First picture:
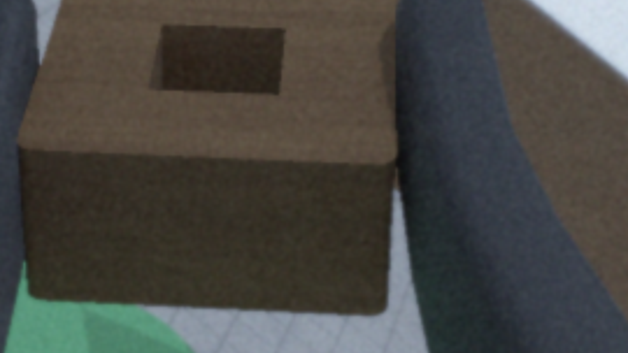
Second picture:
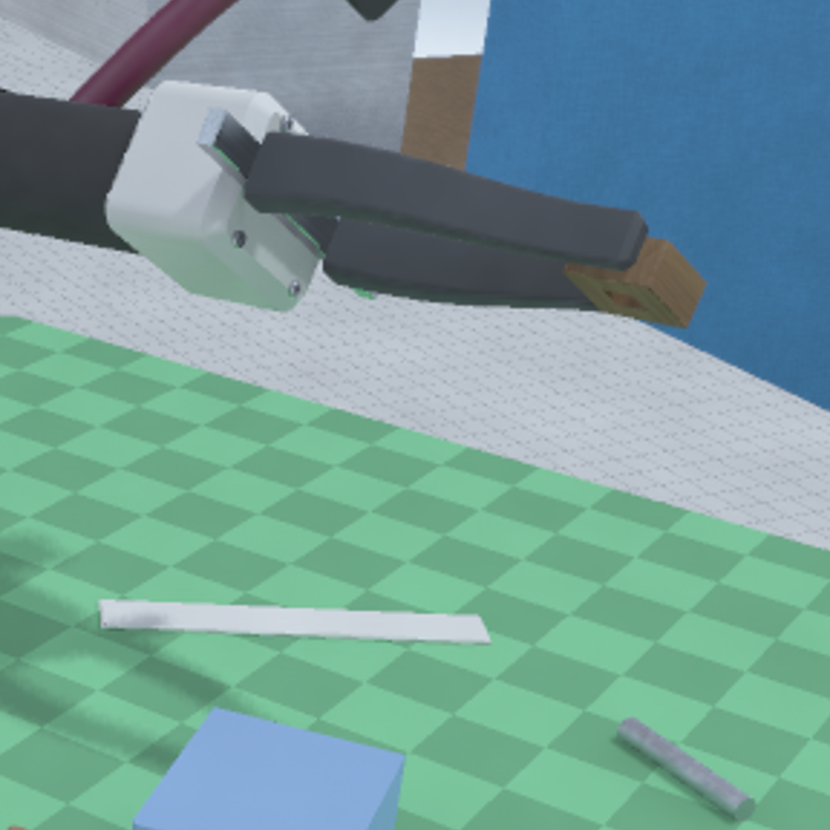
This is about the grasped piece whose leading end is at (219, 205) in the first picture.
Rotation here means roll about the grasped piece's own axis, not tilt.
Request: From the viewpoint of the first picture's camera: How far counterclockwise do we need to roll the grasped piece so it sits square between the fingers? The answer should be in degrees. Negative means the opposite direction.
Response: +5
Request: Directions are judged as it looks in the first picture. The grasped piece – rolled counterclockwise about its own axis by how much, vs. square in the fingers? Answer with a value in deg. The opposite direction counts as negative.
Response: -5
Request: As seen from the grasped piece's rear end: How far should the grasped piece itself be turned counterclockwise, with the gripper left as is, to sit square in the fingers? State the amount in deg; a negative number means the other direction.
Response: +5
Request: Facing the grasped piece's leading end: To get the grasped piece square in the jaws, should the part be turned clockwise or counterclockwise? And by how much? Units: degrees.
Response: 5° clockwise
